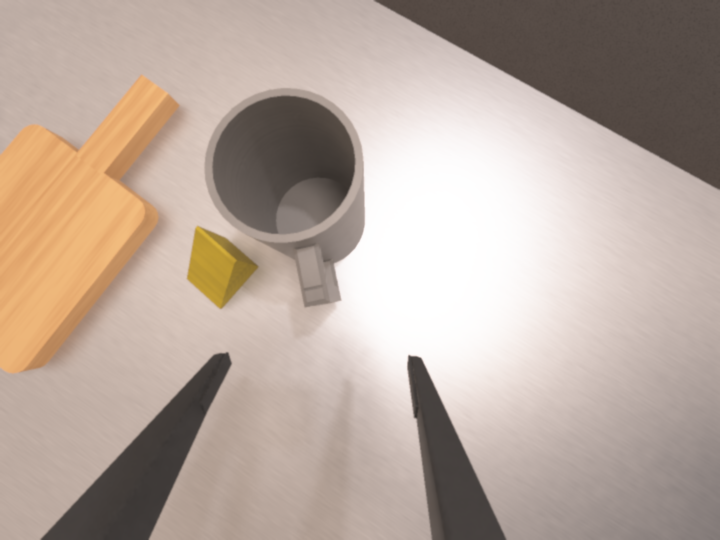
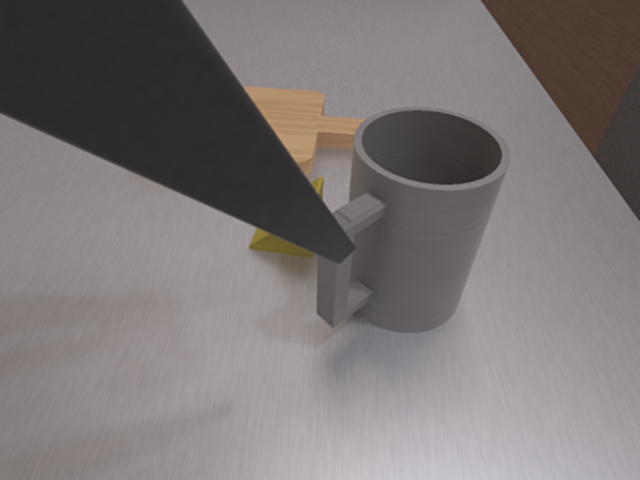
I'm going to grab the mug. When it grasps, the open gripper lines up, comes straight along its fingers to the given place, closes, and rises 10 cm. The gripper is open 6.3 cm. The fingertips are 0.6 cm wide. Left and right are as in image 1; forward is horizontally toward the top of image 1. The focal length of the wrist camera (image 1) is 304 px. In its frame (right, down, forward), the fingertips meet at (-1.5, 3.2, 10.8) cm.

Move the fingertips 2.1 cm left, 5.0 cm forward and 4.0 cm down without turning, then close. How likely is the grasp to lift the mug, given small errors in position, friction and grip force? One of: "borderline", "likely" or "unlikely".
likely

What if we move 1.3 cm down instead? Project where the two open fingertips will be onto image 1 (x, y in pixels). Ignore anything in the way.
(245, 351) and (402, 353)

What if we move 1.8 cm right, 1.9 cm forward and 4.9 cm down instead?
(308, 301) and (429, 302)
